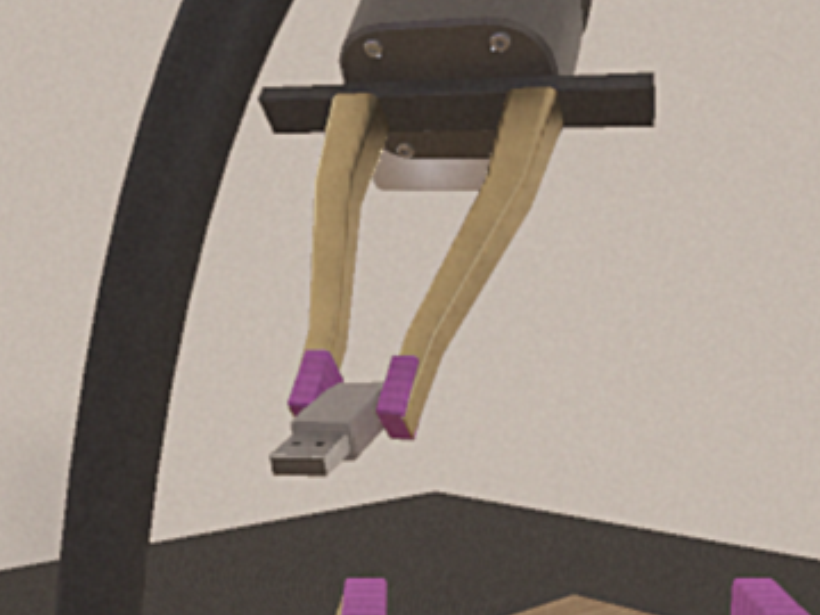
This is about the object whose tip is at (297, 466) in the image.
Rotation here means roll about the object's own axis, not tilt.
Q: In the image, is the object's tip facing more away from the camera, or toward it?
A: Toward

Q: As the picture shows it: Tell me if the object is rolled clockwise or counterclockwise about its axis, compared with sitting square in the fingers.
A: Counterclockwise

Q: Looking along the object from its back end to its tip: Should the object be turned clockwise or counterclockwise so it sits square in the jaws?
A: Counterclockwise
